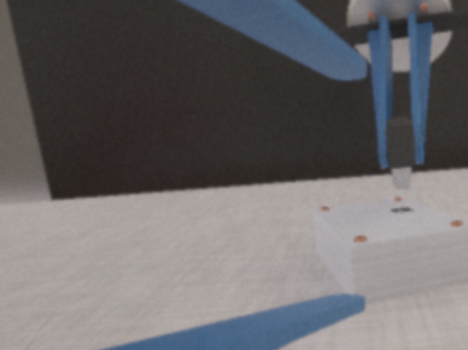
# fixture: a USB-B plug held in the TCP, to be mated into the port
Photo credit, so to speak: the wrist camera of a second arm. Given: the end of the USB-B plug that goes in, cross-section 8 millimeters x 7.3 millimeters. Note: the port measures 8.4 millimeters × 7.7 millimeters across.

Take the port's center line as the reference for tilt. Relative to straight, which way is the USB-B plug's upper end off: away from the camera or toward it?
Its upper end is off toward the camera.
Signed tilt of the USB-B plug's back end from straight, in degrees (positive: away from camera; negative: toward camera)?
-19°
